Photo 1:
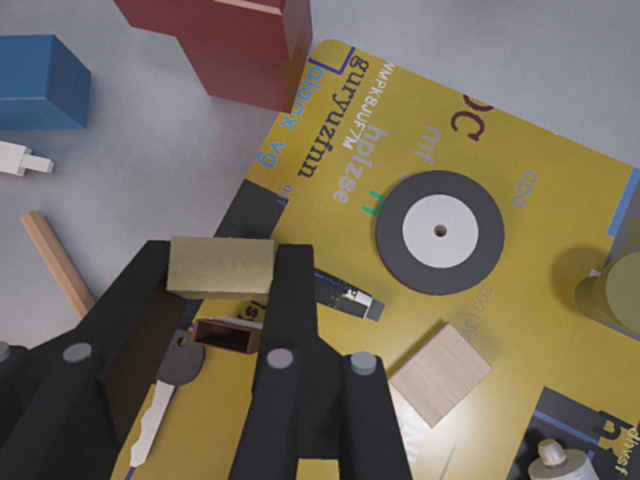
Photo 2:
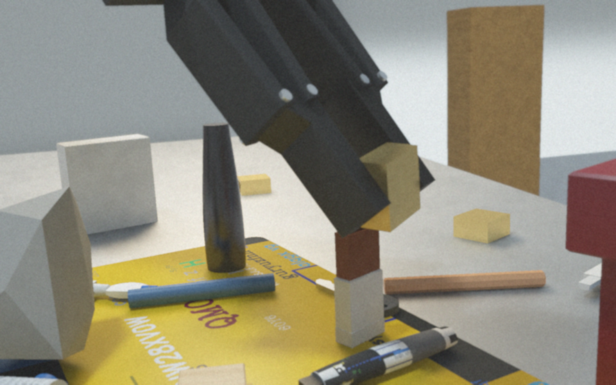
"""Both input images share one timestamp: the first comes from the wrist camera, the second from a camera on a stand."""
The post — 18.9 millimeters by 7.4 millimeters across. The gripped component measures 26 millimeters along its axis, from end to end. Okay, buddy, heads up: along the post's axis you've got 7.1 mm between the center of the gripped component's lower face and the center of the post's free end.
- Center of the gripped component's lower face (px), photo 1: [230, 277]
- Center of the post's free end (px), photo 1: [222, 336]
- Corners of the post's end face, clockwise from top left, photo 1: [195, 318], [254, 330], [249, 355], [189, 342]
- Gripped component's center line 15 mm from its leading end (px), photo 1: [225, 270]
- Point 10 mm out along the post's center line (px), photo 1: [213, 337]
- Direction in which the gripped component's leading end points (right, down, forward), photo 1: [-0.10, 0.19, 0.98]
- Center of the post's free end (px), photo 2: [357, 228]
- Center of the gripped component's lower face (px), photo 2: [390, 218]
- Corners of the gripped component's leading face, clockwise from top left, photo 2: [359, 227], [391, 204], [420, 209], [390, 233]
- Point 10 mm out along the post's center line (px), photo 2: [356, 204]
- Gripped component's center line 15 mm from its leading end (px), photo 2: [388, 181]
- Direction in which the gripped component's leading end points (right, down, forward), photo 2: [0.10, 0.94, 0.34]
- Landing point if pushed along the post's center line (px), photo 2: [391, 236]
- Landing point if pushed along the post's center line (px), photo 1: [235, 279]
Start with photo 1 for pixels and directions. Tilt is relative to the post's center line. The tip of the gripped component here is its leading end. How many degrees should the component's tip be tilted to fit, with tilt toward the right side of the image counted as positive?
8°
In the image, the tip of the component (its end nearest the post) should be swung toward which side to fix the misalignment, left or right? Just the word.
right
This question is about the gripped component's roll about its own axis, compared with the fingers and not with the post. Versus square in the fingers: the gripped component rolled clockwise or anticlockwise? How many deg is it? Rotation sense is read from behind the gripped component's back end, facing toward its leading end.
0°
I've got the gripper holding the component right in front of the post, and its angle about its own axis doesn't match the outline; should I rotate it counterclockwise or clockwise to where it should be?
Rotate it 10° clockwise.
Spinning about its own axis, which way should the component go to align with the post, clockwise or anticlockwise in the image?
It should go clockwise.
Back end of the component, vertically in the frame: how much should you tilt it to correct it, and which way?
2°, down
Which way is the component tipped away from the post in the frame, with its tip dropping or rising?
dropping
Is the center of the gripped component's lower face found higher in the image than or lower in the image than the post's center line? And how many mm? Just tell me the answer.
Higher, 17.3 mm
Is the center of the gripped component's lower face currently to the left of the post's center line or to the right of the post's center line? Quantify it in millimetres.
Right, 3.6 mm
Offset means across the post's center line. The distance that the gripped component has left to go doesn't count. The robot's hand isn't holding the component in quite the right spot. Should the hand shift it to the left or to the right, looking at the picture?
It should shift it to the left.
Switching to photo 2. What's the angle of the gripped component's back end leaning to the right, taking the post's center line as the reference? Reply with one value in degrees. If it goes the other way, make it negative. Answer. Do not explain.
-3
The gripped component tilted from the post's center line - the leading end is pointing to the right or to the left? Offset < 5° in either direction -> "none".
none
